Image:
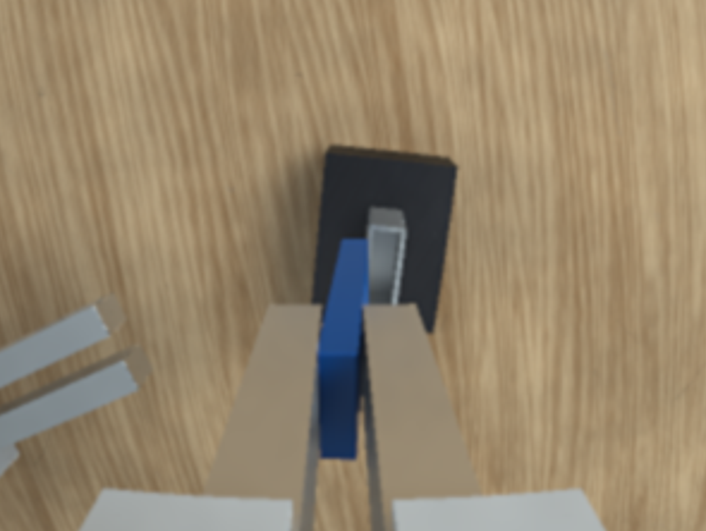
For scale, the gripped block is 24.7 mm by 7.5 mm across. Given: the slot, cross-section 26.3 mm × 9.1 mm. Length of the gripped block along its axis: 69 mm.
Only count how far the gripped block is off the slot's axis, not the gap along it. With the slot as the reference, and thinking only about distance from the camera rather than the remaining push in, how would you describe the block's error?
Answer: Closer to the camera than the target

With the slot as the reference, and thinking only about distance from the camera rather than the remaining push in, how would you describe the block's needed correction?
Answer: Further from the camera

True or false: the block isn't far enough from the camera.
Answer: True

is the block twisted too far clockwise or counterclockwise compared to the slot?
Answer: counterclockwise

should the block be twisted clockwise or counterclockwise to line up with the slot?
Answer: clockwise

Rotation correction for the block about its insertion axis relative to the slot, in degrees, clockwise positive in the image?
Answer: +6

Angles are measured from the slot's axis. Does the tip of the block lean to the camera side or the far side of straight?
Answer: It leans to the camera side, by 3°.

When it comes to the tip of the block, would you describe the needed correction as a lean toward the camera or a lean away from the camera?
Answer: Away

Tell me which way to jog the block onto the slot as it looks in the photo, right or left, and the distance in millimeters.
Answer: Right, 8.4 millimeters

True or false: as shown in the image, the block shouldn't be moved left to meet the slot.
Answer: True

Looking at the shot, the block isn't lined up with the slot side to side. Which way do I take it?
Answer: Right
